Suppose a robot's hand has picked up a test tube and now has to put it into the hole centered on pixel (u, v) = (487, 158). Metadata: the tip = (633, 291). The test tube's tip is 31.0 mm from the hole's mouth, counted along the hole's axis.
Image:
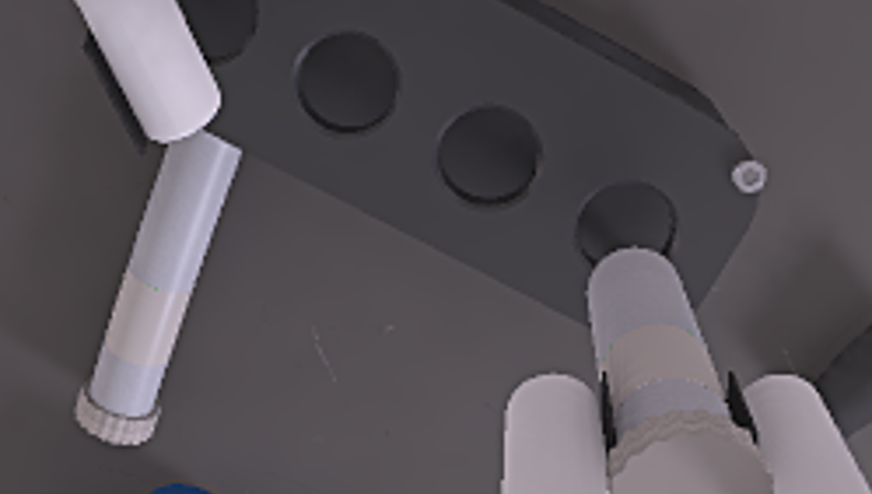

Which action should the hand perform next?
Shift the test tube 23 mm left and 17 mm towards the camera. Then push it straight in.
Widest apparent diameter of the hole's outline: 101 px
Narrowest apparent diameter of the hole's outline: 97 px
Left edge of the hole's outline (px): (437, 163)
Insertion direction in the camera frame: [0.00, -0.40, 0.92]
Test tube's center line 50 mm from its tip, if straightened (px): (666, 424)
